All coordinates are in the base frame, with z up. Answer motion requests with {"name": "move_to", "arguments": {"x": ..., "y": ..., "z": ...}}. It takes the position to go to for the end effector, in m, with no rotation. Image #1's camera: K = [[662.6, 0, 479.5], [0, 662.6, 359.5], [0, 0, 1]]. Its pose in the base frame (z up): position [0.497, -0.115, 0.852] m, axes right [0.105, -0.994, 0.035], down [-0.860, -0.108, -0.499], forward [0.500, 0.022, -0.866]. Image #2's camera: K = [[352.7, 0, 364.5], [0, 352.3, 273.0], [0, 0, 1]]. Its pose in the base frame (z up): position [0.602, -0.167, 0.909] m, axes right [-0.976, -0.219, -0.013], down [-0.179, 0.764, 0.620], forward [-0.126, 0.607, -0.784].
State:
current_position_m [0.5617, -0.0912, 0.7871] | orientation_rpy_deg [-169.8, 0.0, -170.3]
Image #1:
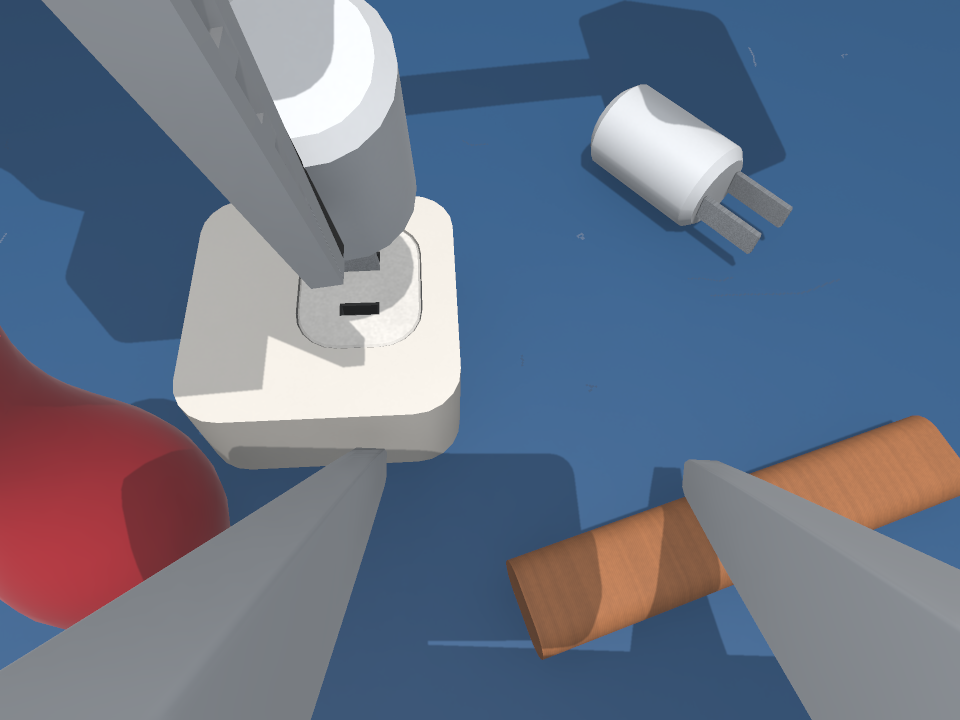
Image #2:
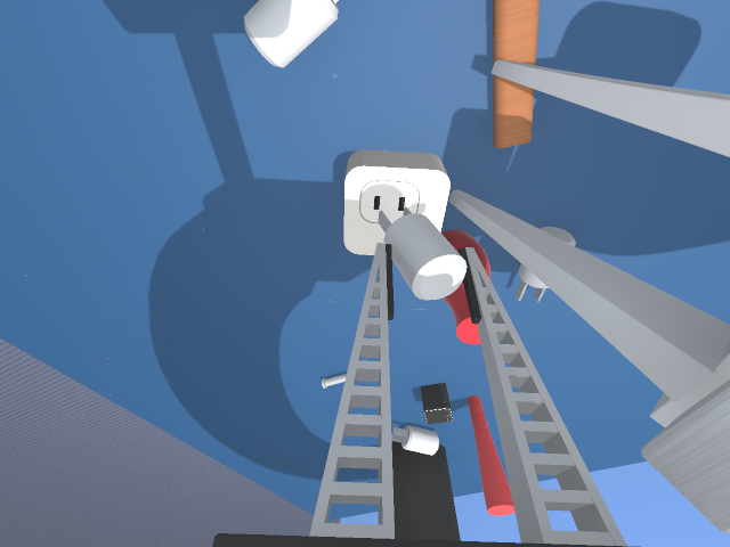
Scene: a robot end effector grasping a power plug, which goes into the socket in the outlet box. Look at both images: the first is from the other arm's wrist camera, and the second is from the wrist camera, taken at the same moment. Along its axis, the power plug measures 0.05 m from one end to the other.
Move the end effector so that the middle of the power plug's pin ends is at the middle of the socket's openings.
{"name": "move_to", "arguments": {"x": 0.5620, "y": -0.0891, "z": 0.7718}}
